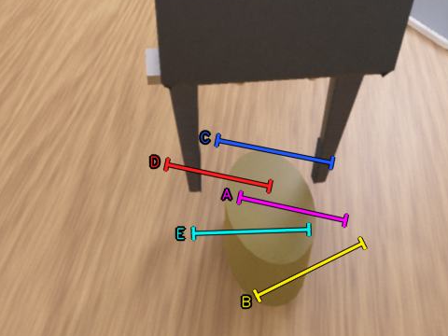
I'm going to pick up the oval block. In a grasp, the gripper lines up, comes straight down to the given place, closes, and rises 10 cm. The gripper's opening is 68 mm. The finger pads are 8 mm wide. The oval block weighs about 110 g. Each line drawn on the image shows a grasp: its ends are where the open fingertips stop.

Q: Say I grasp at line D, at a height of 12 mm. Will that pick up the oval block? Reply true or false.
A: false
